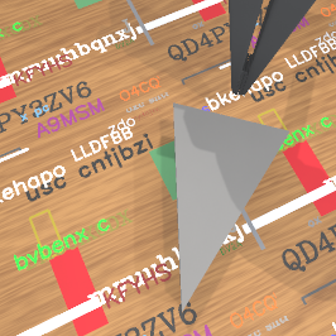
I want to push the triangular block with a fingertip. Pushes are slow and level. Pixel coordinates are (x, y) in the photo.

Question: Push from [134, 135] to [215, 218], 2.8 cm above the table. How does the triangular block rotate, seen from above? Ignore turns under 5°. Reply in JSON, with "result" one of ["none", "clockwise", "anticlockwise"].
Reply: {"result": "anticlockwise"}
